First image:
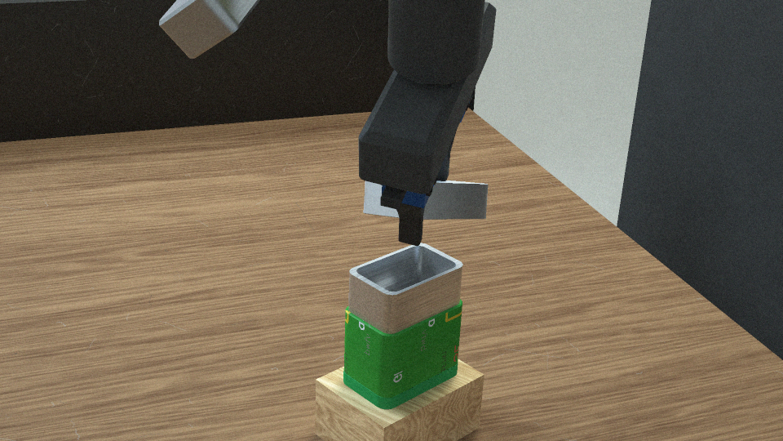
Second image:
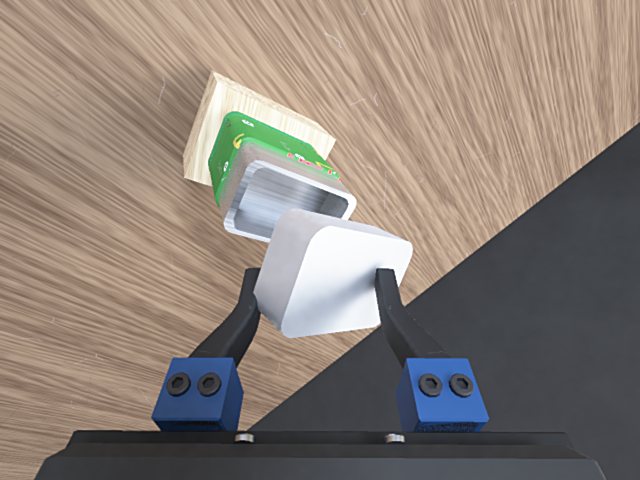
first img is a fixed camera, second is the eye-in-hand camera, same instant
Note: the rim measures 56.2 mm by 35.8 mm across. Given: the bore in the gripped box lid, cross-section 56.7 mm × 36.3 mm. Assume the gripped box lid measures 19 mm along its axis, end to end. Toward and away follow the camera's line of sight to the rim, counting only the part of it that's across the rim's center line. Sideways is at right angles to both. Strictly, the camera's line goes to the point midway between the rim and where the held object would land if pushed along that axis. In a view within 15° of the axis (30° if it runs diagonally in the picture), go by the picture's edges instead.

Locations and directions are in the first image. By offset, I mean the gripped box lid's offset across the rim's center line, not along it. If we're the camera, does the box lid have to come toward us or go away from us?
toward us

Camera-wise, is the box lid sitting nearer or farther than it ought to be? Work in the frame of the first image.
farther

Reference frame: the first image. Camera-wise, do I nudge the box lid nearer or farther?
nearer

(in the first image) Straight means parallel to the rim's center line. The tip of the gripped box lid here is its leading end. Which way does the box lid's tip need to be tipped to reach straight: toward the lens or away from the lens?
Away from the lens, by 22°.

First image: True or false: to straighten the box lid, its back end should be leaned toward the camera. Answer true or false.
true

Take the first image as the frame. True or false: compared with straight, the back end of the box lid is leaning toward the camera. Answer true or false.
false

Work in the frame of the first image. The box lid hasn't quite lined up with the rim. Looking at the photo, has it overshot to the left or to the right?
It has overshot to the right.
